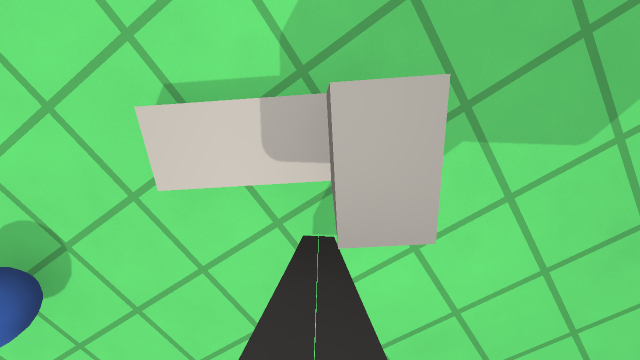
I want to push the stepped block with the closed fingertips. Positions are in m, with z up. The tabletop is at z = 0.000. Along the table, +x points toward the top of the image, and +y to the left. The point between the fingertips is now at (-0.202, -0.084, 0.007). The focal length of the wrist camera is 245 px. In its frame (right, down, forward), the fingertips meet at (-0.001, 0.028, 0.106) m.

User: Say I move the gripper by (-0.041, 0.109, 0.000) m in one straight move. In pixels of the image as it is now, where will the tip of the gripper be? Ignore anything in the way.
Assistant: (96, 316)

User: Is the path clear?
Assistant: Yes.
